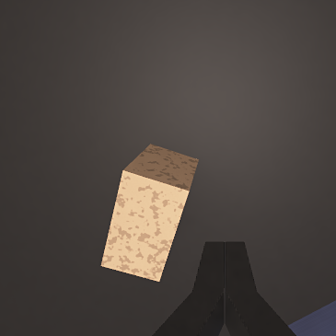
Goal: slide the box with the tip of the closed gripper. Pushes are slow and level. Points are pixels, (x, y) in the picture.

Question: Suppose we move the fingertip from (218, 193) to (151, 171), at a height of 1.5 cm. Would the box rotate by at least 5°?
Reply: Yes
